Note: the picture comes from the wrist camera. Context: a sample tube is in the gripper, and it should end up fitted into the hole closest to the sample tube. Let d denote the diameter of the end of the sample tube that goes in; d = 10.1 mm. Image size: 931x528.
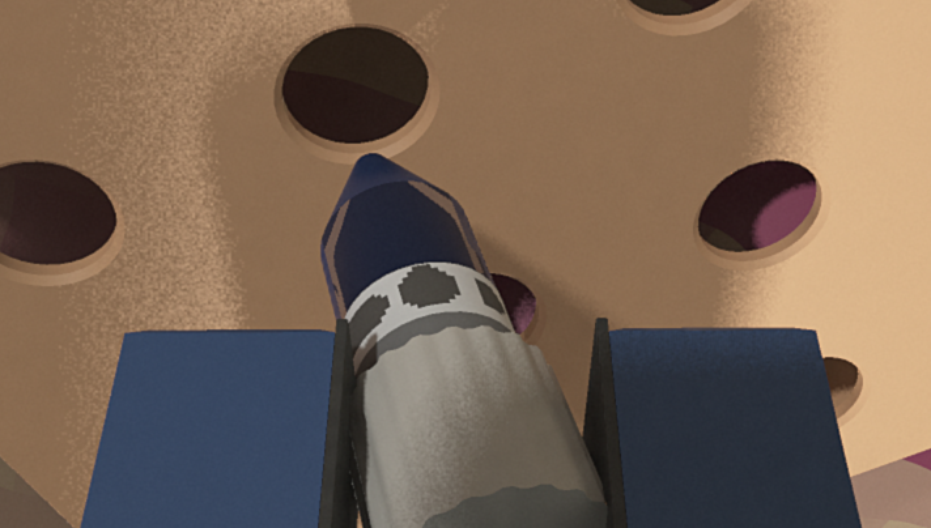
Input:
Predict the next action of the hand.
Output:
Swing the sample tube's tail end 5 degrees left, pivoting on its tip. Shift the sample tube 0.1 cm to the near side. Then slide it straight in.
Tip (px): (371, 167)
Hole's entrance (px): (357, 96)
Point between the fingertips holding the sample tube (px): (472, 381)
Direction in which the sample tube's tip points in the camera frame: [-0.26, -0.62, 0.74]
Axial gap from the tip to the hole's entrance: 0.8 cm
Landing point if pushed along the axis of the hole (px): (360, 104)
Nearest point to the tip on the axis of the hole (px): (368, 159)
